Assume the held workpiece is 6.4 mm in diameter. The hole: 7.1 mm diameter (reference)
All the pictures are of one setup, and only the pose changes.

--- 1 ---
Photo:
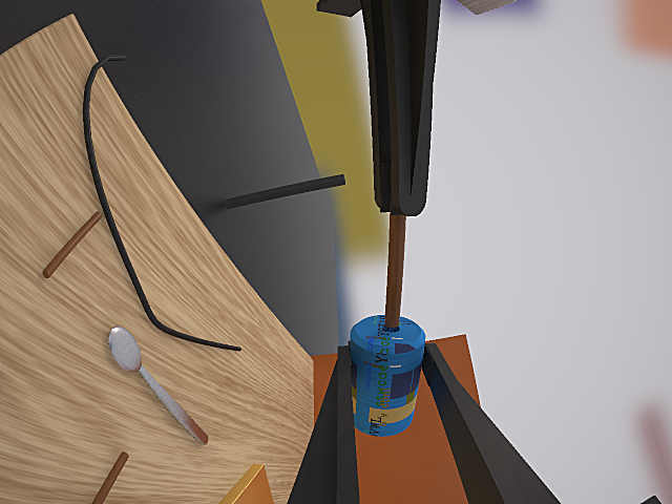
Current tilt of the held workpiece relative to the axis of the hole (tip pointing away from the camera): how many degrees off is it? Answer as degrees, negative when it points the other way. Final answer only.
0.0
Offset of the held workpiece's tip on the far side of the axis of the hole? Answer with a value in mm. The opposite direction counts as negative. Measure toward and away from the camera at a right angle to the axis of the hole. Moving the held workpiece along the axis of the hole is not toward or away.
0
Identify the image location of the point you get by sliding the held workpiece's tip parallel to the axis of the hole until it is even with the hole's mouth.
(391, 328)

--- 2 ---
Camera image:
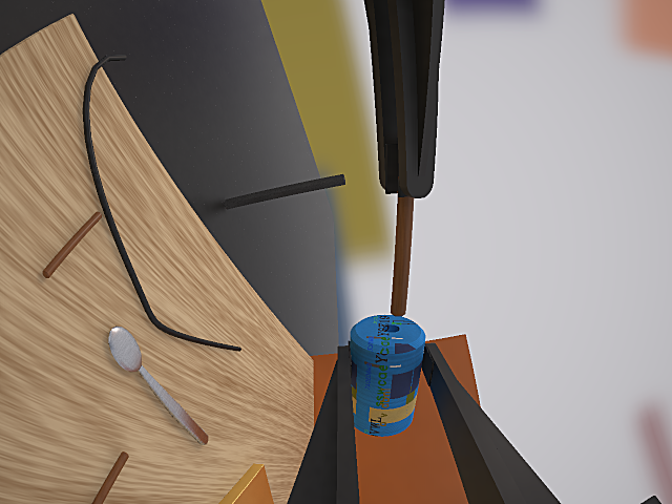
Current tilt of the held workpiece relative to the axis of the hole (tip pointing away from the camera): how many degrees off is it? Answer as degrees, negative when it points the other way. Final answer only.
-4.5
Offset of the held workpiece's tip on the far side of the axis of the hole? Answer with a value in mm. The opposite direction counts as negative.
-4
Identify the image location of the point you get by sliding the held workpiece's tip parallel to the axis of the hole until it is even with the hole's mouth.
(396, 332)

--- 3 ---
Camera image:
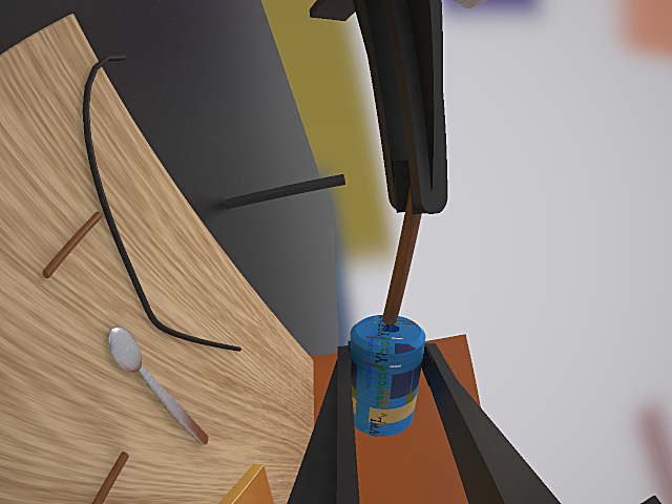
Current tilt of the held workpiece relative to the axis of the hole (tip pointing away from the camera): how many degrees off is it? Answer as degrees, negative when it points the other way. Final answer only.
2.4
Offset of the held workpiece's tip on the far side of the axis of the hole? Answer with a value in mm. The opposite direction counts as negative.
-1
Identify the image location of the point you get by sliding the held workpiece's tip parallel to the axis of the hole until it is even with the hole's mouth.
(388, 329)

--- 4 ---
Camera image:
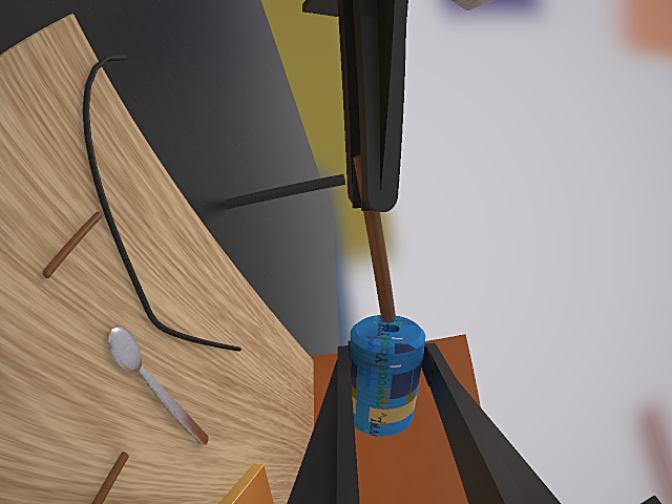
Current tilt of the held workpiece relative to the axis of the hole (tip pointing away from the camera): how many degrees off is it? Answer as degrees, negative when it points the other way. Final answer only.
2.5
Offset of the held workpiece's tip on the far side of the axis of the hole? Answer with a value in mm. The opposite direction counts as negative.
1
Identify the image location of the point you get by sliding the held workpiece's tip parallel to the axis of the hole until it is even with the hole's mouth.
(388, 326)

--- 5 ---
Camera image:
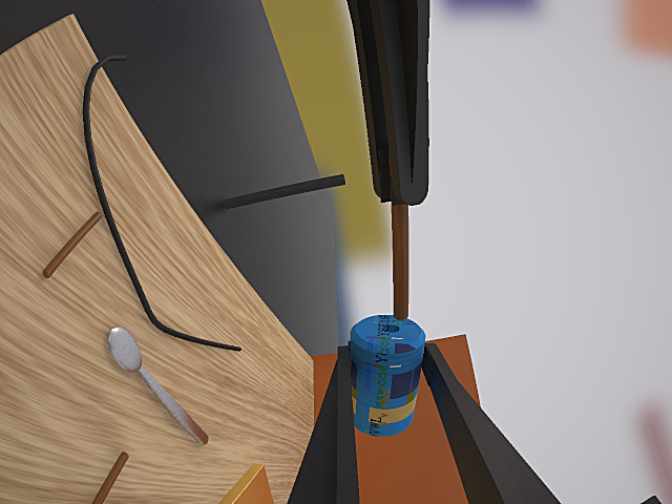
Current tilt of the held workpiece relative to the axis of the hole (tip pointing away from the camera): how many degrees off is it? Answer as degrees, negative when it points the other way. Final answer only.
4.6
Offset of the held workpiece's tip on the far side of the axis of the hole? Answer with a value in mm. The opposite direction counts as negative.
-2
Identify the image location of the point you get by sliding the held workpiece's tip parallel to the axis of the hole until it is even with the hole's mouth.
(399, 331)

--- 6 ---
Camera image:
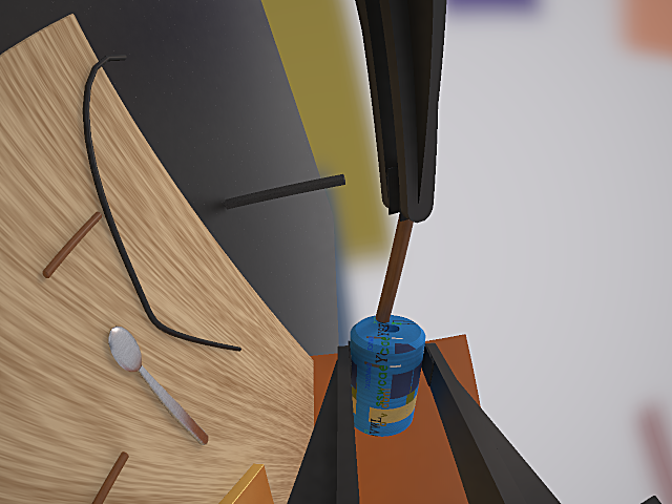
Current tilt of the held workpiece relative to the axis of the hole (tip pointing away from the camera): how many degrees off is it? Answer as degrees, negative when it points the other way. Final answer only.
0.0
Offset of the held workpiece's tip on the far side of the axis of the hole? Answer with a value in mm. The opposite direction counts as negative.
6
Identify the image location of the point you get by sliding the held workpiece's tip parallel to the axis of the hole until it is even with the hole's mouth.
(381, 321)

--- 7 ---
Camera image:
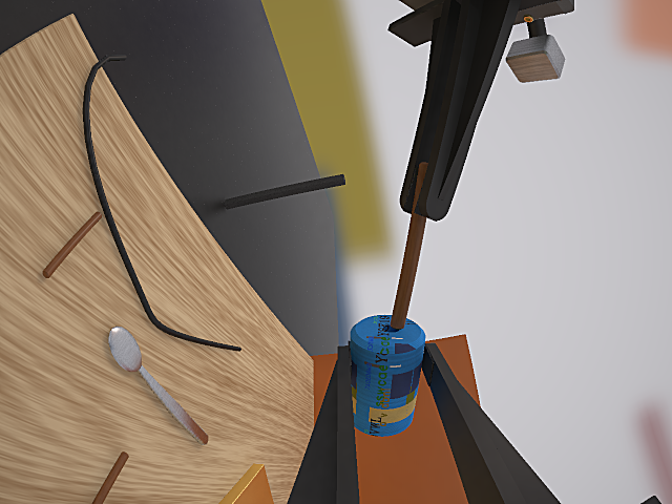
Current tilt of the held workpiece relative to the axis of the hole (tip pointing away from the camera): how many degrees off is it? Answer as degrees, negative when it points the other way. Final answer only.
-5.5
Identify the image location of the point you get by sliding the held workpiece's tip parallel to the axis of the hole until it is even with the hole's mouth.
(396, 328)

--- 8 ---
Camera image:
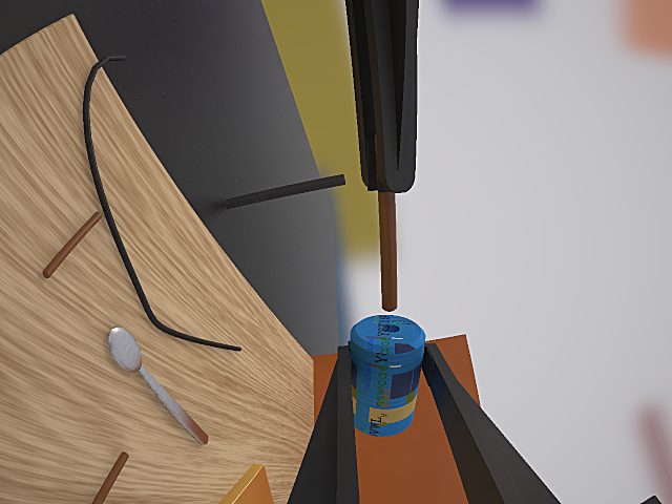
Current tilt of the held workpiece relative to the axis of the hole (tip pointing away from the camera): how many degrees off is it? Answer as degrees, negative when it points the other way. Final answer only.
3.0
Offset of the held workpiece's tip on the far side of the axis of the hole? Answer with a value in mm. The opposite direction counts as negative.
-2
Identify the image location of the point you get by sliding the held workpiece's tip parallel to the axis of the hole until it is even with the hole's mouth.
(387, 330)
